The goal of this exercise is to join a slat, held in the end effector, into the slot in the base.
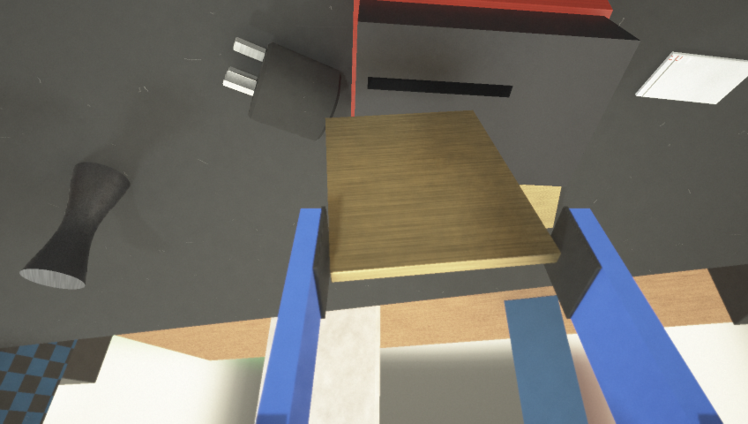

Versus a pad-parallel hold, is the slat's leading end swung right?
No
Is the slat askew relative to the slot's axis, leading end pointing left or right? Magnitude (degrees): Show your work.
Leading end at x=399, y=117
50 mm back along its center line: x=422, y=187
If it were straight, that would be at x=406, y=187
The difference has a component of 14.7 px right
At about 2.82 px/mm, that's 14.7 / 2.82 = 5.2 mm
Its rear end leans asin(5.2 / 50) = 6° that way, so its leading end points left
Answer: 6° left
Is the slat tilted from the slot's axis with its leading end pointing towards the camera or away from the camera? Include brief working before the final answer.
If it were straight, the slat would be seen about 29° from end-on
It's seen about 31° from end-on
Its rear end leans 31 - 29 = 2° away from the camera, so its leading end points towards the camera
Answer: Towards
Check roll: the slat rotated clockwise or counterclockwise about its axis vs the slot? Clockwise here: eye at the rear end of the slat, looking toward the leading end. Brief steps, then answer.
Across its leading end, its midline runs from x=325, y=122 to x=472, y=114
Matched to the slot, that would run from x=325, y=117 to x=471, y=118
So it's rolled about 4° counterclockwise
Answer: Counterclockwise
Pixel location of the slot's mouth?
x=439, y=87
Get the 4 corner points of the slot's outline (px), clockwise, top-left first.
x=368, y=76, x=513, y=85, x=509, y=97, x=367, y=89
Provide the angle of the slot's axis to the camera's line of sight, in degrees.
26
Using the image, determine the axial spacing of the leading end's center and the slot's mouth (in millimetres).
17.9
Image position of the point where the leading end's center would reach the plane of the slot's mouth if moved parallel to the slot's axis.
x=398, y=99
